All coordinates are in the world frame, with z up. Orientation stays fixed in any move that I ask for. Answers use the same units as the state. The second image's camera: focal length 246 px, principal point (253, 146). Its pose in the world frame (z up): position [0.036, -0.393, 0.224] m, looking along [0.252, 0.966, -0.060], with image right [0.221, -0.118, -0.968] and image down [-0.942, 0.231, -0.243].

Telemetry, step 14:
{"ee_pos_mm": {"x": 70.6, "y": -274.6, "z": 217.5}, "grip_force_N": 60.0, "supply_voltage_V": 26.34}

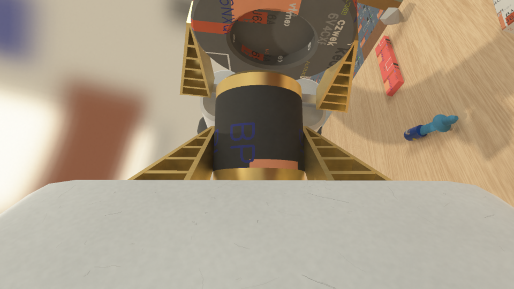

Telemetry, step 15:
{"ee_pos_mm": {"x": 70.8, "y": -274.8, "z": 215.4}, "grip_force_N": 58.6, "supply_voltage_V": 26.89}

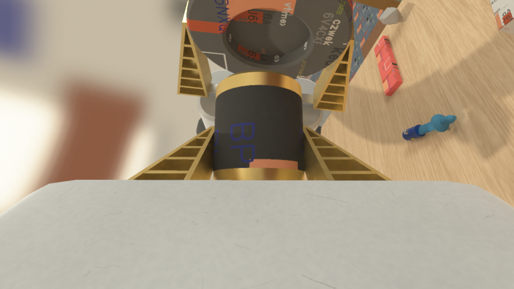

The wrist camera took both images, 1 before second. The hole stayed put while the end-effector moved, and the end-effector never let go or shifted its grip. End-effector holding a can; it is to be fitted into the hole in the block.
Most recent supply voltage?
26.89 V
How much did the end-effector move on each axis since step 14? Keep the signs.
{"x": 0.2, "y": -0.2, "z": -2.1}
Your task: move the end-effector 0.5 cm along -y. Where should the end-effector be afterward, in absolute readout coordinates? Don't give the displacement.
{"x": 70.8, "y": -279.8, "z": 215.4}
